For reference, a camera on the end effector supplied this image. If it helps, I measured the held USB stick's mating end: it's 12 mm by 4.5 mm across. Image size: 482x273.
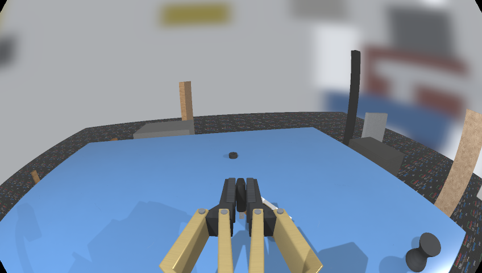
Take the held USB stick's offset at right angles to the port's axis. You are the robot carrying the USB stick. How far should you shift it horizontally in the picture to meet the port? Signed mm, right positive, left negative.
+24.8 mm

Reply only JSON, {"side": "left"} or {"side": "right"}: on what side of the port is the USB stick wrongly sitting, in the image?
{"side": "left"}

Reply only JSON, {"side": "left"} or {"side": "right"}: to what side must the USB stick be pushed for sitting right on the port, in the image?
{"side": "right"}

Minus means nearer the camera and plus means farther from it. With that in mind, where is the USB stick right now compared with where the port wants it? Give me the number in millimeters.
-24.7 mm

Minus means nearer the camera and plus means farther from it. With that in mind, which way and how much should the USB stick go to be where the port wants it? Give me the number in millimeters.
+24.7 mm

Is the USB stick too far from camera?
No

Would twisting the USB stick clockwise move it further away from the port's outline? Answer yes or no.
Yes
